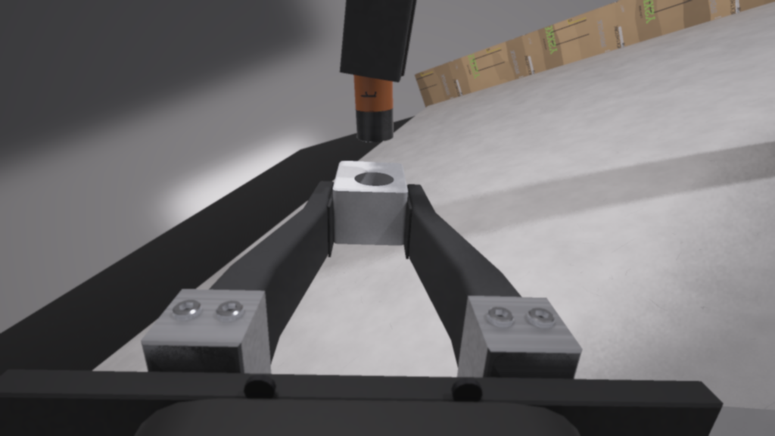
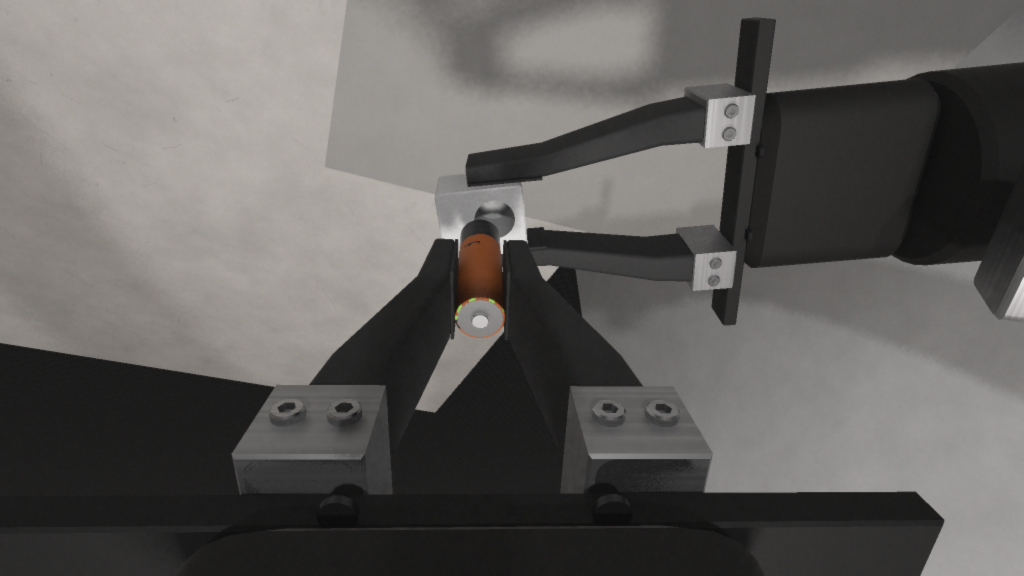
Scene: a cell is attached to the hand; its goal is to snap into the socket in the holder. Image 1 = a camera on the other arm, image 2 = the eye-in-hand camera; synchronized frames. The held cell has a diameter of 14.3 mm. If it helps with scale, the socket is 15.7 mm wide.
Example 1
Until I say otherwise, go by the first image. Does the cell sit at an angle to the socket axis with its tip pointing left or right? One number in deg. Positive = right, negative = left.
3.9
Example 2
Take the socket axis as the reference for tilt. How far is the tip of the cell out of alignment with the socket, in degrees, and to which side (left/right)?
3.9 degrees, right
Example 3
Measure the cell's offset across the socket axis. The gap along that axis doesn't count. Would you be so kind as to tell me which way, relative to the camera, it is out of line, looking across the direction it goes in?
Away from the camera
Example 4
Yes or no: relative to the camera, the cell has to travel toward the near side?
Yes
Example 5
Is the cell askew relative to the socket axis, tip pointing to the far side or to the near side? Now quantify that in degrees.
near side, 0.9°
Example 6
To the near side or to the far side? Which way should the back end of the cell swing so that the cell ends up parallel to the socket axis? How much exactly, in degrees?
near side, 0.9°
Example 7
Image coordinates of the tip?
(375, 138)
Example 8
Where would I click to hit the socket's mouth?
(374, 178)
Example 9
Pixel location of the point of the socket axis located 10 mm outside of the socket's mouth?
(374, 154)
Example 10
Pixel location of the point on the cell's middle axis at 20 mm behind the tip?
(373, 84)
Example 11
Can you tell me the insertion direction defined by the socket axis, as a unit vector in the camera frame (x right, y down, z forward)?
[-0.04, 0.91, 0.42]
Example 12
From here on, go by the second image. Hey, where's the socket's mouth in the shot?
(494, 220)
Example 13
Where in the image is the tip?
(480, 236)
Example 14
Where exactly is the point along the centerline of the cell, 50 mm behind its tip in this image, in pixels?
(480, 318)
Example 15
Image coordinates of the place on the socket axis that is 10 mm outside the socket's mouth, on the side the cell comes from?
(495, 230)
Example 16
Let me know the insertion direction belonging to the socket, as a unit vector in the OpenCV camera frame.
[-0.05, -0.47, 0.88]
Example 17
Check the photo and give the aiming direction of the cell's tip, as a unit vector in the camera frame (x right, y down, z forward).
[-0.04, -0.53, 0.85]
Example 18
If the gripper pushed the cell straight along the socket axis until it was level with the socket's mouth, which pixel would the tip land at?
(479, 221)
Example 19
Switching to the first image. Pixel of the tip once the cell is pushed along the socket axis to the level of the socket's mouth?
(374, 173)
